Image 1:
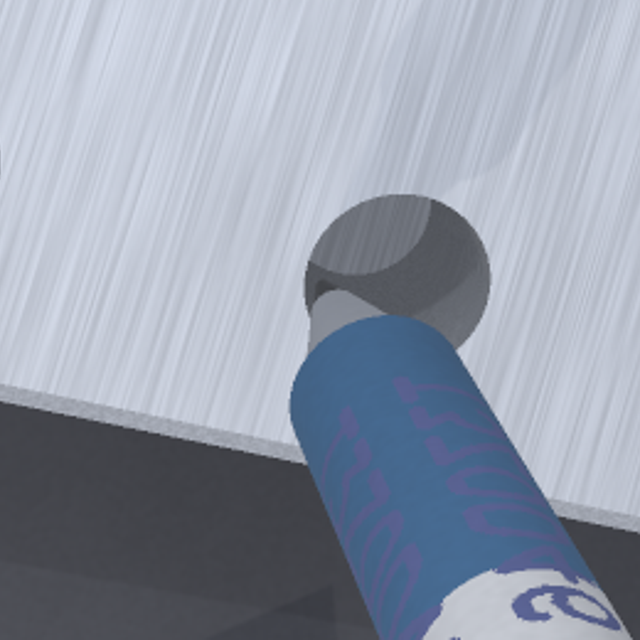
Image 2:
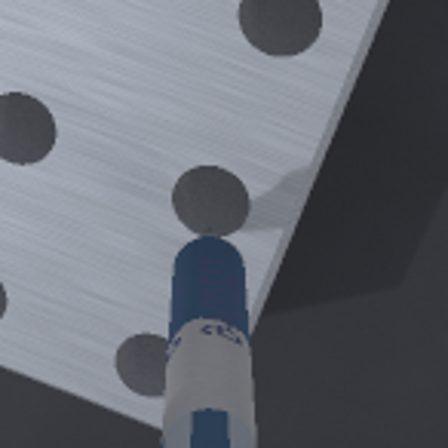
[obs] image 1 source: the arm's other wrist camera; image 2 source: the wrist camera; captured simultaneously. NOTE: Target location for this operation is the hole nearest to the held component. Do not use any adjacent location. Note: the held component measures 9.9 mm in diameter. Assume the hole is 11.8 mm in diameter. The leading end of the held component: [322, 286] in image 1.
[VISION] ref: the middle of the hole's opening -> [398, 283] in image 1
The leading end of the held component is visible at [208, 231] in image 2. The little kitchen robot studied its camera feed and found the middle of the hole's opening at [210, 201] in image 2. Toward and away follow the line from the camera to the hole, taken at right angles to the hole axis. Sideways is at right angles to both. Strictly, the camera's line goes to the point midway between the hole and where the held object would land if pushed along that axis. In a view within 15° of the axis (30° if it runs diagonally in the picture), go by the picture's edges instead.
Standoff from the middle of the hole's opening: 0.3 mm

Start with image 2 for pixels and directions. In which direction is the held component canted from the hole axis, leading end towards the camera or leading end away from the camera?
Away

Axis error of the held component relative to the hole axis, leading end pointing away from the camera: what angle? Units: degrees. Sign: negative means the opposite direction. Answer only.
12
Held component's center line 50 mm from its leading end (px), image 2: [208, 357]
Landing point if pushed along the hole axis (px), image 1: [322, 286]
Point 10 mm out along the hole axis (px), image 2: [195, 228]
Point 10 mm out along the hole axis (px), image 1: [411, 308]

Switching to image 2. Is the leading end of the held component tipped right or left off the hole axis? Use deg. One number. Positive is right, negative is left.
-8

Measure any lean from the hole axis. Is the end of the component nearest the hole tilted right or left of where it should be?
left
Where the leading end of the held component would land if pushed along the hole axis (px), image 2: [209, 230]

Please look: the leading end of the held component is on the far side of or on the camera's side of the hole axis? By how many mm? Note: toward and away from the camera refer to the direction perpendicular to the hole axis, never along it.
Far side, 4.3 mm

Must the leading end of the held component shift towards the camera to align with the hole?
Yes
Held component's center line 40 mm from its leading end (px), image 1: [466, 568]
